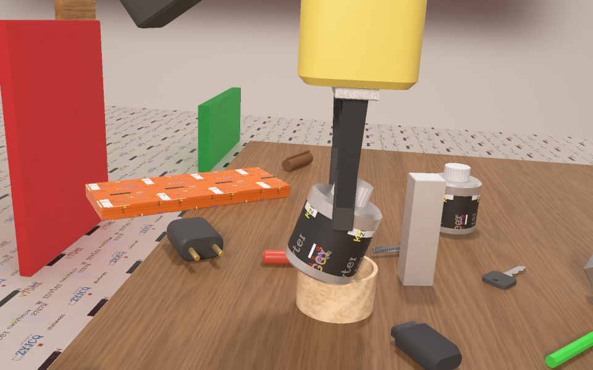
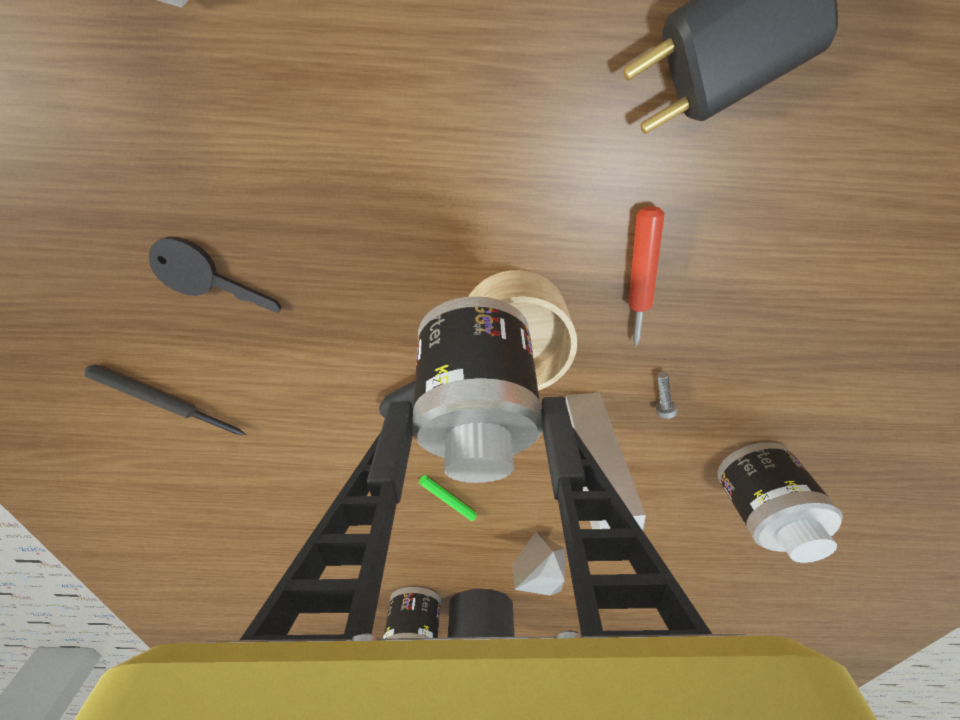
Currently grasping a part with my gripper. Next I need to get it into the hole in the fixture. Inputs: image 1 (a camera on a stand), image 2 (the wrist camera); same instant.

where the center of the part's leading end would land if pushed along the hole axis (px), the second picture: (474, 323)
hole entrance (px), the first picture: (337, 265)

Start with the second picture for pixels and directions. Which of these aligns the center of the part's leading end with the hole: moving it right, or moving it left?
right

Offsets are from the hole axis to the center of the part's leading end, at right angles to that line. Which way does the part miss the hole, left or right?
left

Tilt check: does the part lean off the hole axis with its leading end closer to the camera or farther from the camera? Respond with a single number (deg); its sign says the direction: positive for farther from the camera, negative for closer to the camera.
-19

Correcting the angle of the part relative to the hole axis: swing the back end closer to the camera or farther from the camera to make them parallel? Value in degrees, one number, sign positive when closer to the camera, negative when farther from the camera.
+19
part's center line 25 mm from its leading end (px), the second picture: (475, 381)
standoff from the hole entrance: 7.1 mm
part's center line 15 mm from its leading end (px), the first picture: (327, 246)

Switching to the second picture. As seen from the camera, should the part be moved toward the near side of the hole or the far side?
far

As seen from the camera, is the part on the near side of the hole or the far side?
near
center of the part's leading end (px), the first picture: (317, 266)
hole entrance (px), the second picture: (518, 349)
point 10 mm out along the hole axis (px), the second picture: (520, 362)
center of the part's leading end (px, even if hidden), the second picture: (474, 332)
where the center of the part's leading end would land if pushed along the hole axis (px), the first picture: (317, 276)
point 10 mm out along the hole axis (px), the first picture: (338, 251)

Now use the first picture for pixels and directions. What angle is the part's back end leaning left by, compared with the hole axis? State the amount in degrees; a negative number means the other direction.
-19

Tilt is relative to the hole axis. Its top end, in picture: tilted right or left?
right

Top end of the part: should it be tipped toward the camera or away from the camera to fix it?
toward

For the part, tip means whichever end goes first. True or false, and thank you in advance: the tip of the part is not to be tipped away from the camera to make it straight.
False
